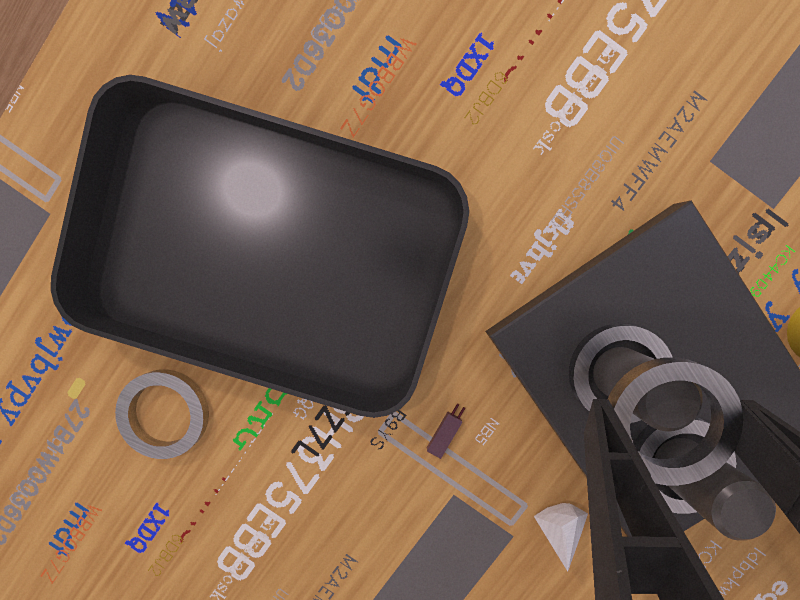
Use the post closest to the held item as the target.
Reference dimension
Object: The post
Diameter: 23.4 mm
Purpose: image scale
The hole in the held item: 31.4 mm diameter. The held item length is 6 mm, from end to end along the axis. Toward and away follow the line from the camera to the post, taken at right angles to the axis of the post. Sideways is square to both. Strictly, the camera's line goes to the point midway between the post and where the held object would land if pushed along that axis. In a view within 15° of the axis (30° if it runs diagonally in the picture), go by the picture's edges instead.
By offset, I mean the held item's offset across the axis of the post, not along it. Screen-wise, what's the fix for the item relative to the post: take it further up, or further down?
Take it further up on the screen.
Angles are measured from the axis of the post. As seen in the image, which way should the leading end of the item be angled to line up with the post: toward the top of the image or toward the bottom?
bottom
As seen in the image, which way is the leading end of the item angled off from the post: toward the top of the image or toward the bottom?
top
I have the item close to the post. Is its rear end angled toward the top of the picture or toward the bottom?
Bottom
